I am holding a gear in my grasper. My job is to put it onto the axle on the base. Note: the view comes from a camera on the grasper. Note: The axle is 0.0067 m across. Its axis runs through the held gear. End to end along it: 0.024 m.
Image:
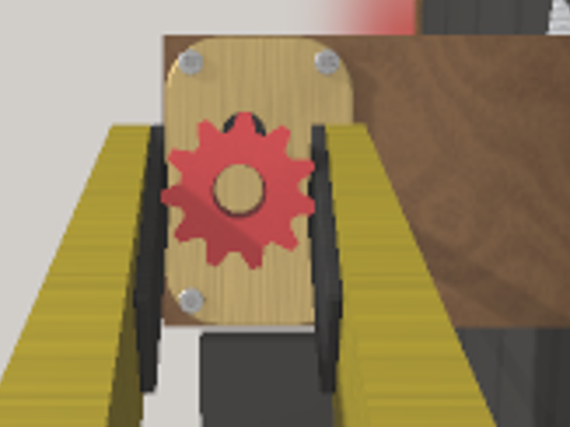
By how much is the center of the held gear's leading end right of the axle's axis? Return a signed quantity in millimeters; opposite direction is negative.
-0.7

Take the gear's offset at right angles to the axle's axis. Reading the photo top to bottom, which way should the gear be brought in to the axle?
Toward the top

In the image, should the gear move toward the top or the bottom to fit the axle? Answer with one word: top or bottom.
top

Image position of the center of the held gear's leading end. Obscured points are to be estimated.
[239, 188]

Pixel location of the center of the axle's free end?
[243, 133]

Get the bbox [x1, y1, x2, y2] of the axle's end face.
[222, 111, 265, 155]

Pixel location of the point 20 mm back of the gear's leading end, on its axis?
[239, 190]

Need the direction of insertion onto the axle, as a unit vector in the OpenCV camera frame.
[0.00, -0.04, 1.00]

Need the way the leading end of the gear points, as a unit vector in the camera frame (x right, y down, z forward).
[0.00, -0.04, 1.00]

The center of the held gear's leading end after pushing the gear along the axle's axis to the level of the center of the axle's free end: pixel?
[239, 188]

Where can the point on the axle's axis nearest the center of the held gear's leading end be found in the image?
[244, 133]
